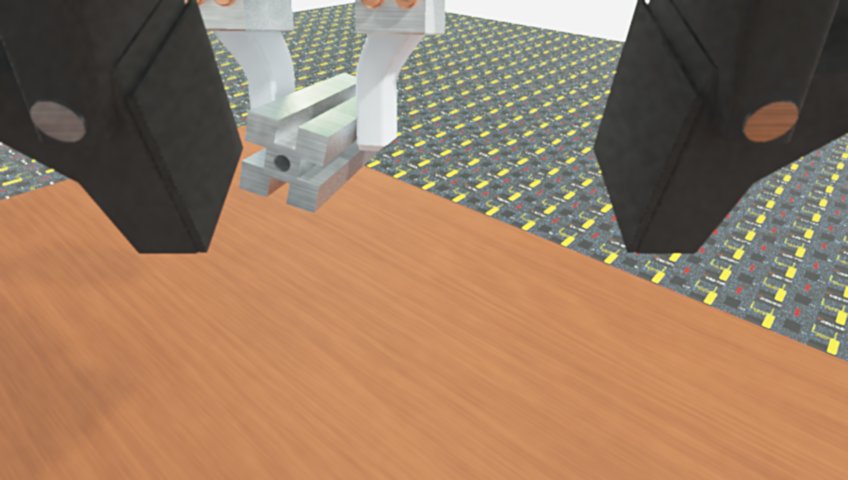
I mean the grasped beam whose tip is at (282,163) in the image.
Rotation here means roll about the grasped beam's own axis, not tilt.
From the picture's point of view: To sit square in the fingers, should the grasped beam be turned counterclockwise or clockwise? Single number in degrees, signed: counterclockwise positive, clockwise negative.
15
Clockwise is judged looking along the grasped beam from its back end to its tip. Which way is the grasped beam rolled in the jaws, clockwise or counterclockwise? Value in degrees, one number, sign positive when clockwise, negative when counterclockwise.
-15
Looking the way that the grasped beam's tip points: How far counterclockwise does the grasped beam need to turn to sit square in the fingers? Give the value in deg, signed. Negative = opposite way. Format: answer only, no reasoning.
-15
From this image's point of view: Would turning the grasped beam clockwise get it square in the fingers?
No
